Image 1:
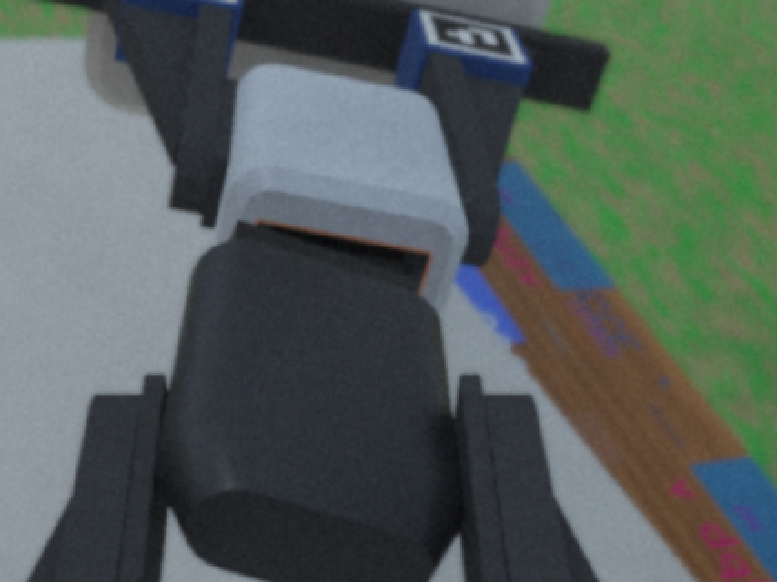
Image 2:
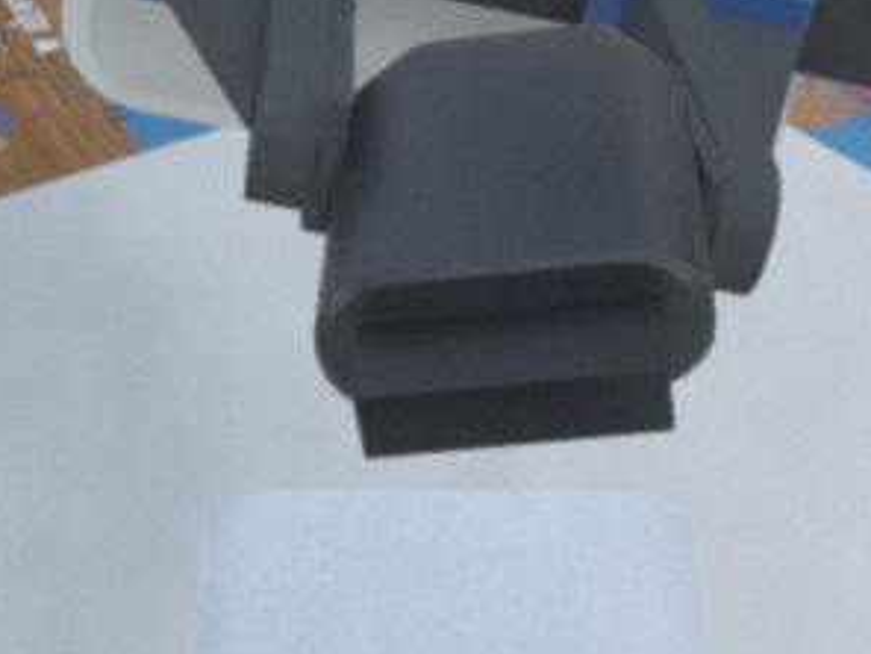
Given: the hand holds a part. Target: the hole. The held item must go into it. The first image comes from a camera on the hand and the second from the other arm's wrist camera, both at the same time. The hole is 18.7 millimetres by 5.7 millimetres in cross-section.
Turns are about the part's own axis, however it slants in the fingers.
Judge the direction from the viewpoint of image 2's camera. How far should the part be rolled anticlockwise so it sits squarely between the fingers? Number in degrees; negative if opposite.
-21
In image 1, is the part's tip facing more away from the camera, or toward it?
Away
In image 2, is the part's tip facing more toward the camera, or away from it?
Toward
